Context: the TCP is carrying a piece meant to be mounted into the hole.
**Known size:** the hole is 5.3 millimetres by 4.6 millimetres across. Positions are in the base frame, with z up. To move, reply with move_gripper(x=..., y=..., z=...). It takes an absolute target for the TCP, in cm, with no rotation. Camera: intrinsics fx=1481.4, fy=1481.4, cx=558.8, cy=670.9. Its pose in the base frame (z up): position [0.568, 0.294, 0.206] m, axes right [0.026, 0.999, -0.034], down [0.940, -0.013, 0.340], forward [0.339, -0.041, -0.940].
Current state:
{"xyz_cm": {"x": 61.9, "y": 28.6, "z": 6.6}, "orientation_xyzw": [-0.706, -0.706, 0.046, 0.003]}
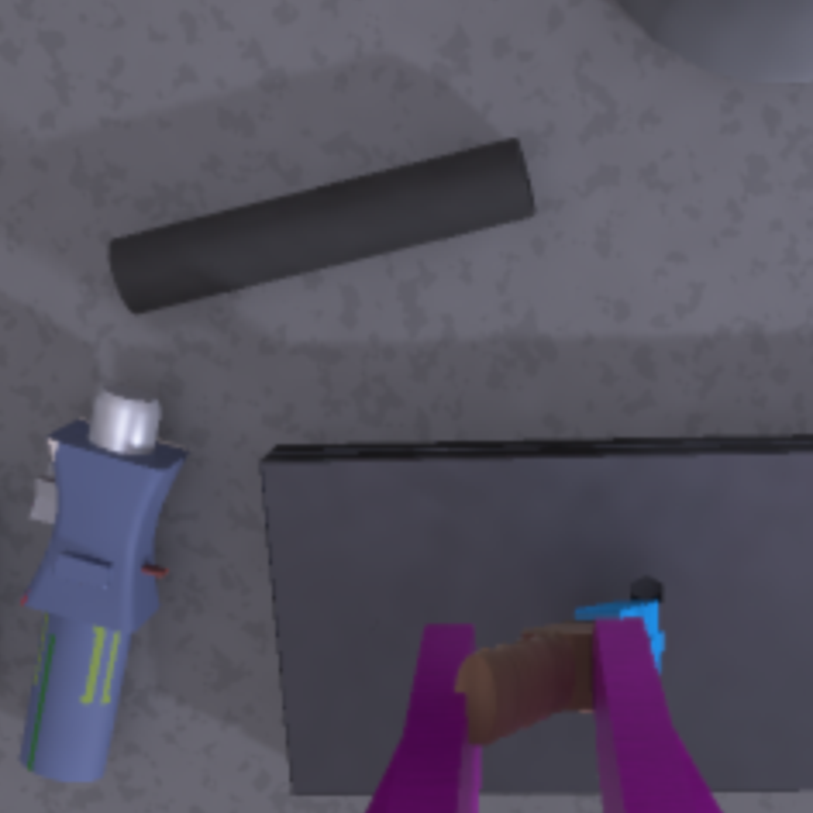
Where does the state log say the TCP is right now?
{"x": 61.9, "y": 28.6, "z": 6.6}
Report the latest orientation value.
[-0.706, -0.706, 0.046, 0.003]
